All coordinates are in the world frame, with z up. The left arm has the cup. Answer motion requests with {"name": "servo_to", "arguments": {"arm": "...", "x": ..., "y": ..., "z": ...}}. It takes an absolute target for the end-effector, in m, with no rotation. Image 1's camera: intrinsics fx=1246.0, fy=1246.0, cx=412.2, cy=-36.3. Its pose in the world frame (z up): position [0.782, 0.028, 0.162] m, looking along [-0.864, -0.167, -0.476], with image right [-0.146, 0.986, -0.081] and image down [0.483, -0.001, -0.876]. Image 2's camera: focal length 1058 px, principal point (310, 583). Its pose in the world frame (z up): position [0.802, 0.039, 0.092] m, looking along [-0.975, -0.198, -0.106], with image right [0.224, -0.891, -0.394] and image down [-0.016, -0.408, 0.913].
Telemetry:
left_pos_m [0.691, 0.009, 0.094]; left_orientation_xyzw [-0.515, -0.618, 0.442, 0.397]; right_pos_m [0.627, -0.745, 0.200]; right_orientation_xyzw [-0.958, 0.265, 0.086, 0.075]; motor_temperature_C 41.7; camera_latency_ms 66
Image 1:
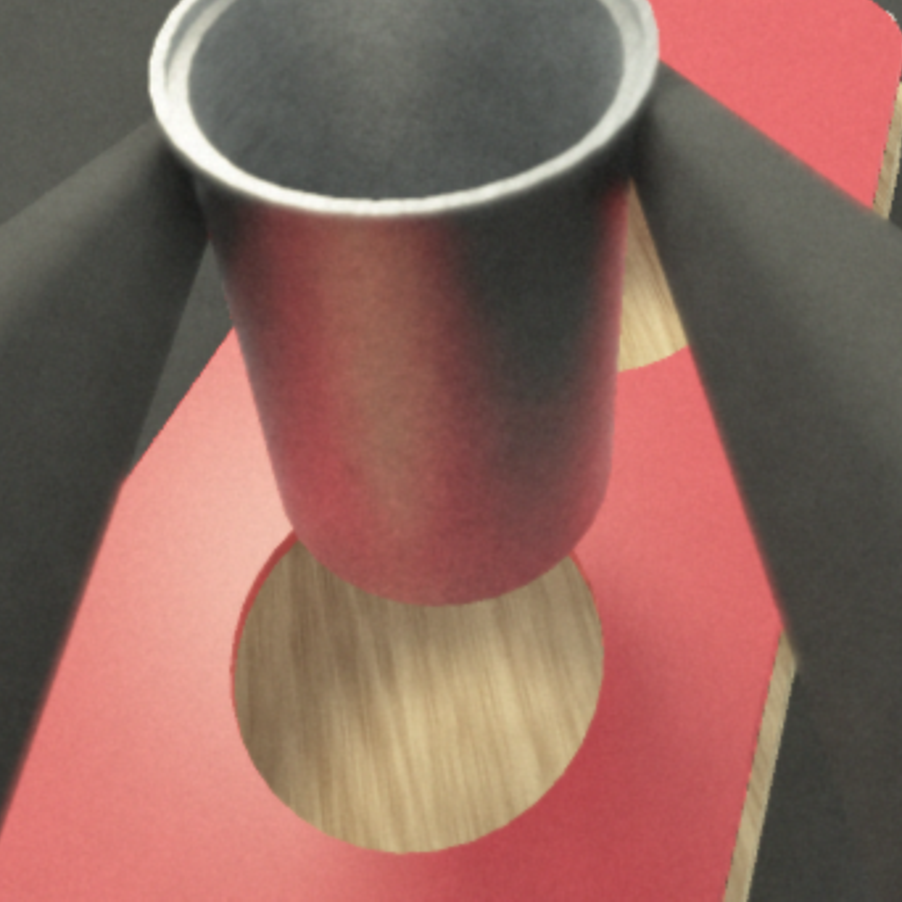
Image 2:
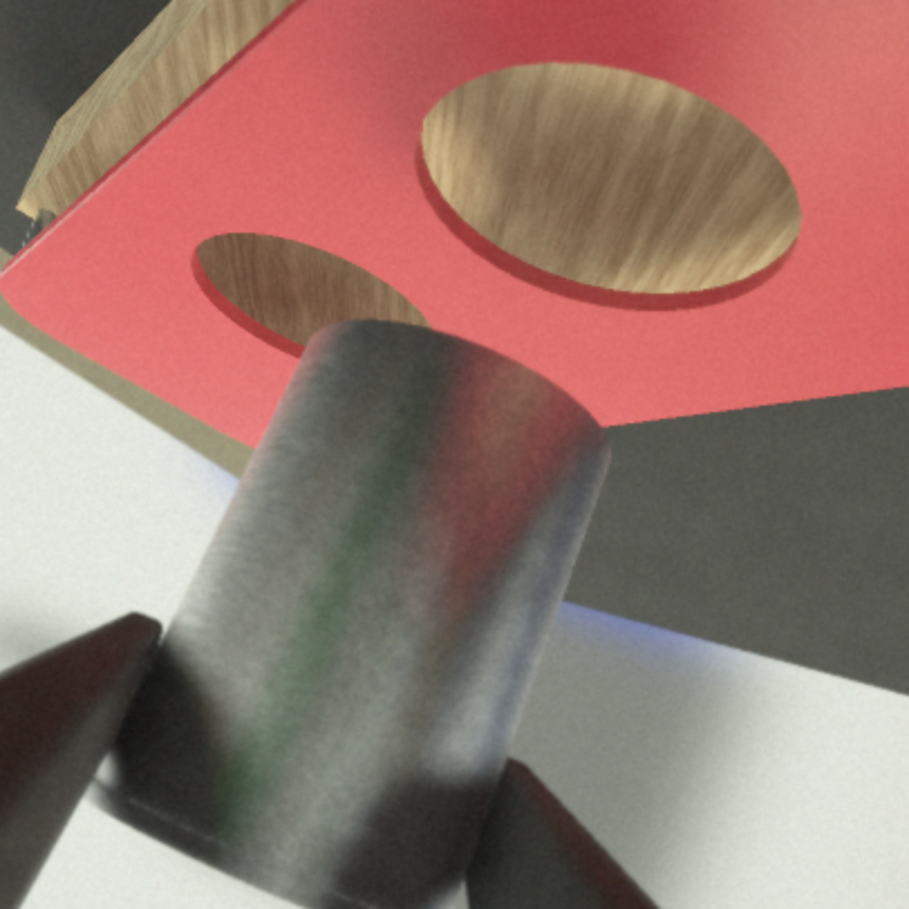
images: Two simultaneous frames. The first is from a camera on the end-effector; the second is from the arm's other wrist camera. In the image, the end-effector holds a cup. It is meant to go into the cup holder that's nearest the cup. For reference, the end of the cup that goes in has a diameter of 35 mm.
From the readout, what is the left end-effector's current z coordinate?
0.094
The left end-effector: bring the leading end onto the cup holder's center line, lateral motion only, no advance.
{"name": "servo_to", "arguments": {"arm": "left", "x": 0.698, "y": 0.004, "z": 0.093}}
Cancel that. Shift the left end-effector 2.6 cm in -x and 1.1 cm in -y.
{"name": "servo_to", "arguments": {"arm": "left", "x": 0.665, "y": -0.002, "z": 0.094}}
